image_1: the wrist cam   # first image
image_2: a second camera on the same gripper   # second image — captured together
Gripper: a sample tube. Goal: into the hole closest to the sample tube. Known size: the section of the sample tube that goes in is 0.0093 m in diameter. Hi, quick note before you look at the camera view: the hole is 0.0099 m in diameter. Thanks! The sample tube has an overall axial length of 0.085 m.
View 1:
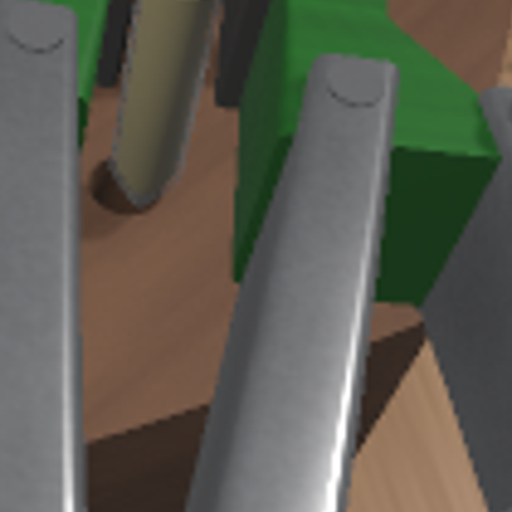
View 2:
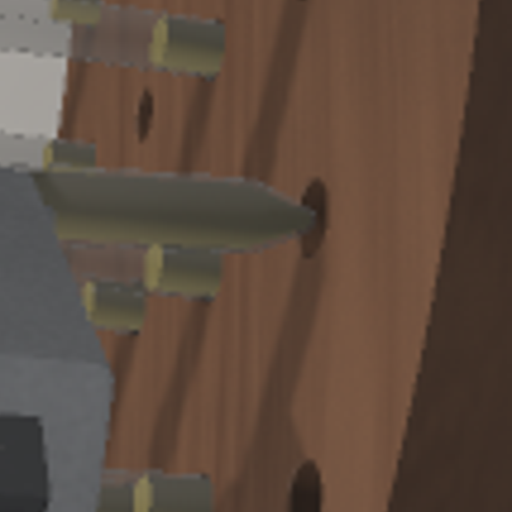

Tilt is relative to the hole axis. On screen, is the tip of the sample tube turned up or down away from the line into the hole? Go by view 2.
up
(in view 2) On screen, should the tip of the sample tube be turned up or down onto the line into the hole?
down
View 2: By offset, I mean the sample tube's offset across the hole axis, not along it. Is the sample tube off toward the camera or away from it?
toward
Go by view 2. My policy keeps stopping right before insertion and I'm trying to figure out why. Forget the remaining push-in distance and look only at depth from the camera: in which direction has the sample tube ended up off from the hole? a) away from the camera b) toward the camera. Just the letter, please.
b
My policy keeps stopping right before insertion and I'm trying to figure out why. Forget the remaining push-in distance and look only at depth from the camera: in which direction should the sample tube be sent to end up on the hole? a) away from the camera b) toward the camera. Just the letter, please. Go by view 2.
a
